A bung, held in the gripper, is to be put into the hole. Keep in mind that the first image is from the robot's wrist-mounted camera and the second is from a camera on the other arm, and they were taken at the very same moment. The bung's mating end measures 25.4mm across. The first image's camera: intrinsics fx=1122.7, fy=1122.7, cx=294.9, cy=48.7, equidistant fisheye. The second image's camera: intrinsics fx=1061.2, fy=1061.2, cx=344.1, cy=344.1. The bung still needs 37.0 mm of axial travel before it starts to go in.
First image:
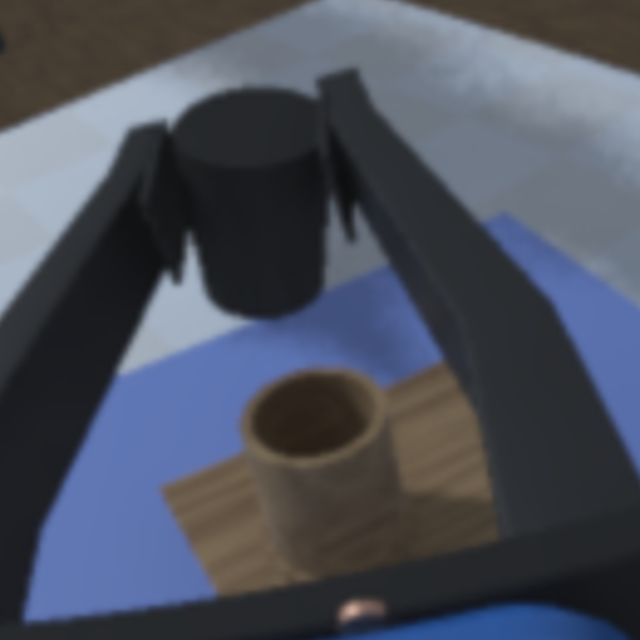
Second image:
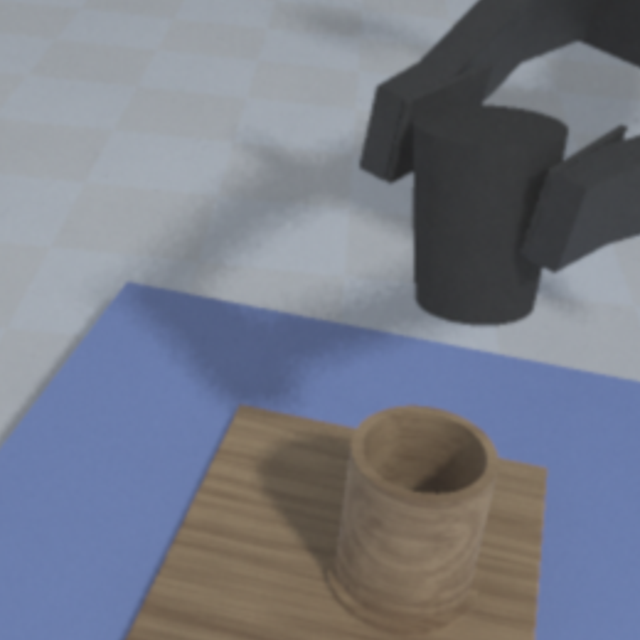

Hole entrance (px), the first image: (312, 414)
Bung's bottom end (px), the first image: (264, 281)
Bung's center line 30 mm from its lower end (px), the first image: (252, 143)
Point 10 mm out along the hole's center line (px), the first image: (304, 377)
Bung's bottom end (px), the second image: (474, 300)
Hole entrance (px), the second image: (425, 451)
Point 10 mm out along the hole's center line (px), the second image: (431, 413)
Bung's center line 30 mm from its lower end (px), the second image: (488, 145)
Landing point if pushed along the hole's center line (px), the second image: (445, 449)
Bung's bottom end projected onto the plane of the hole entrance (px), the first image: (299, 426)

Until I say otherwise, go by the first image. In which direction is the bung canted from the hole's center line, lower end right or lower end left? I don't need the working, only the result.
Left

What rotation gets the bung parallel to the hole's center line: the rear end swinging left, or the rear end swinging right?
Left

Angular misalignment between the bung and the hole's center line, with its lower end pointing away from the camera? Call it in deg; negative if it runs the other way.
+5

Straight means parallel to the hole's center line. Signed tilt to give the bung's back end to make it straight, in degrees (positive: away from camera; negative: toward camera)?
+5°

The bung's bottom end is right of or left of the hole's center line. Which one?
Left

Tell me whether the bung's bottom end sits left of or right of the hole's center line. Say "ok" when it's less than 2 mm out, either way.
Left

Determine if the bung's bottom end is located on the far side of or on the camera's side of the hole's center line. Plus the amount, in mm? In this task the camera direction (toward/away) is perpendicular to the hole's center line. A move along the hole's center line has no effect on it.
Camera's side, 2.9 mm

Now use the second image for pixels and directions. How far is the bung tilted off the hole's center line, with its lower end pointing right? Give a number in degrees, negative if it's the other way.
+5

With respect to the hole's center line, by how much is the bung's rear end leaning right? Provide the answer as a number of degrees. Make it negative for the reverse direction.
-5
